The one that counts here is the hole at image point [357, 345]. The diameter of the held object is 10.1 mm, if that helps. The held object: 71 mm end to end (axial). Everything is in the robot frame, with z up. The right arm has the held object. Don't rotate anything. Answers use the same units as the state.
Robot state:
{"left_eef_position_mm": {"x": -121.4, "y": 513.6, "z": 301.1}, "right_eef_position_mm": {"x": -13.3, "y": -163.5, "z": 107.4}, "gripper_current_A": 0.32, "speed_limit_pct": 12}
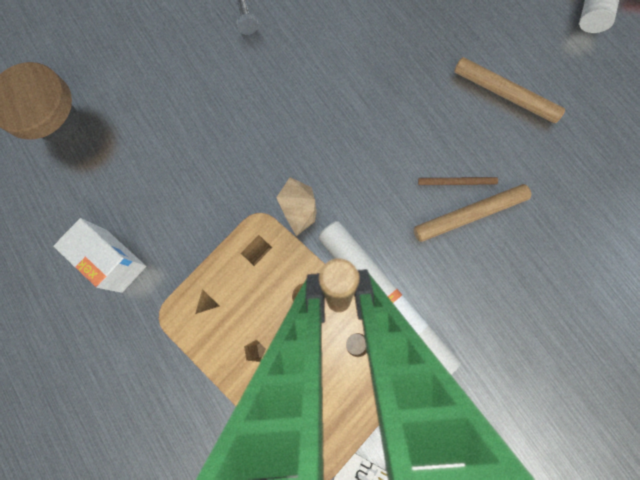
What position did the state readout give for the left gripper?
{"x": -121.4, "y": 513.6, "z": 301.1}
